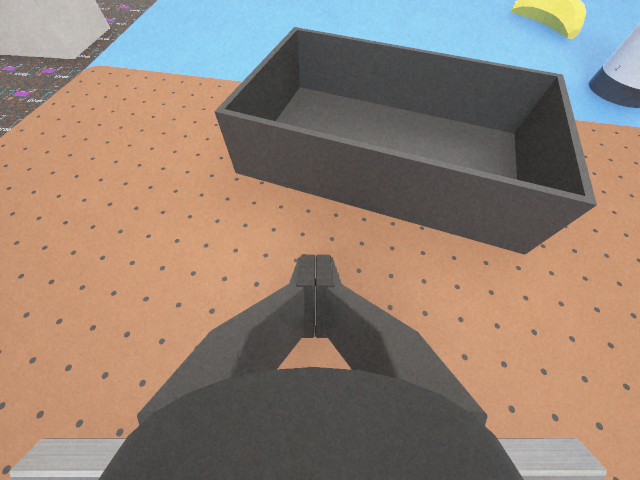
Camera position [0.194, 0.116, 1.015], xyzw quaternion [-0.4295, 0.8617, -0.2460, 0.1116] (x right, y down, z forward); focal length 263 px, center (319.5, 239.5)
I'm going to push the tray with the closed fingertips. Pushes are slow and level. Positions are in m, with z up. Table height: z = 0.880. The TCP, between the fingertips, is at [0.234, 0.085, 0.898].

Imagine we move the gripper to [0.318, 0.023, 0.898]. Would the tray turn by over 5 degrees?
Yes

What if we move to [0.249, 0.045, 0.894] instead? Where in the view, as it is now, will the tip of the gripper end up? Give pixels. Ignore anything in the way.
[356, 220]

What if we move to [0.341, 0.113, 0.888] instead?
[180, 183]
